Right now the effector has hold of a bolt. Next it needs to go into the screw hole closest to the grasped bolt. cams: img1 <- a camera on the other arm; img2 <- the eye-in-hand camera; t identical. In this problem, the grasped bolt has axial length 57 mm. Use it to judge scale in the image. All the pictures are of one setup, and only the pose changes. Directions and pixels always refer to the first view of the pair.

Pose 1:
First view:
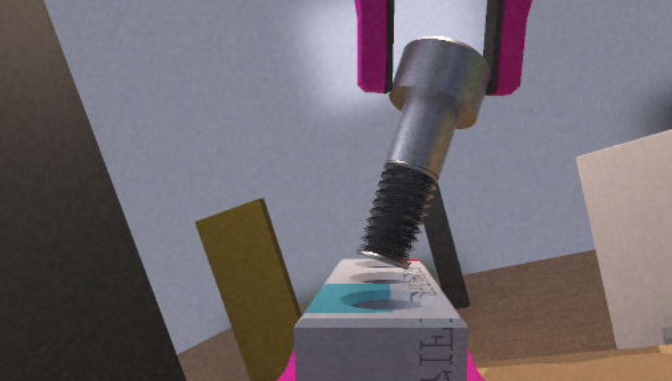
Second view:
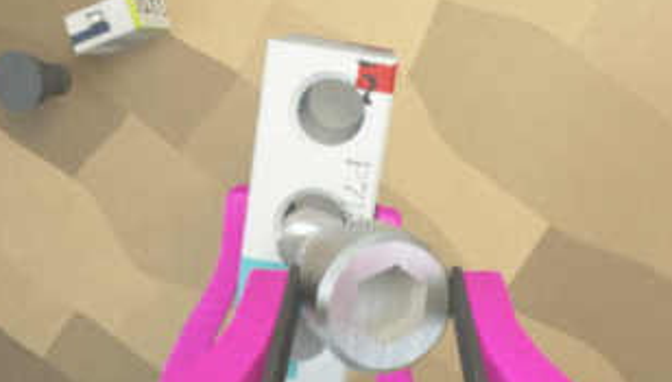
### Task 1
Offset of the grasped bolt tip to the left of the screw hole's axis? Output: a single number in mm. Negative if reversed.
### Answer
1.0
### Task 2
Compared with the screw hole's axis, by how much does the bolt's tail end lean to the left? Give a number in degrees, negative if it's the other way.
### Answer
-18
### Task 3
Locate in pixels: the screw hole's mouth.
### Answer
(385, 277)
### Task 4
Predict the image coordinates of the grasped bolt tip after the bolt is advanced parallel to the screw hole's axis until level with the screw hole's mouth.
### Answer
(382, 278)
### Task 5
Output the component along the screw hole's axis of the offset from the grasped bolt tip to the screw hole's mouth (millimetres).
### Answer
4.7 mm

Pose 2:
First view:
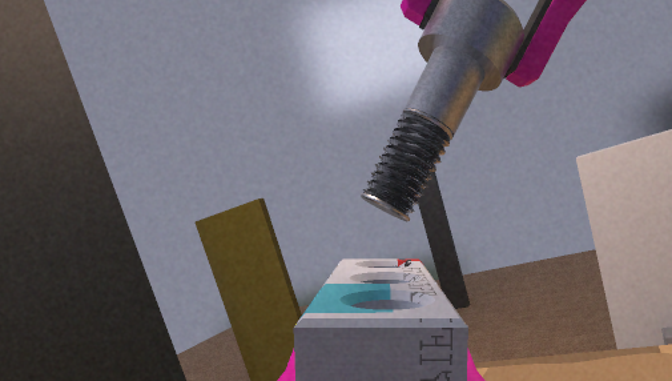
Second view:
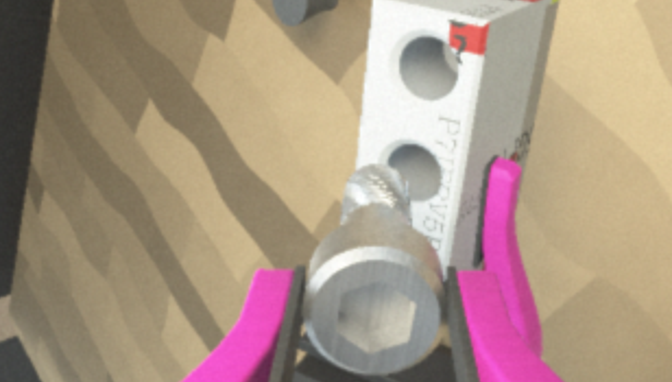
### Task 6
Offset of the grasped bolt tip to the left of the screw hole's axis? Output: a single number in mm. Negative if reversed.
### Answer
0.4
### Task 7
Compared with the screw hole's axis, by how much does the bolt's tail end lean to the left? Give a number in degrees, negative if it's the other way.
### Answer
-28
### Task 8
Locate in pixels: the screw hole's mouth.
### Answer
(385, 277)
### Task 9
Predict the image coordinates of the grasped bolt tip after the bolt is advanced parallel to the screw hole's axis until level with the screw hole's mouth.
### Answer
(384, 276)
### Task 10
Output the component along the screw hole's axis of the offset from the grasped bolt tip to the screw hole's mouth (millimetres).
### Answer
18.7 mm
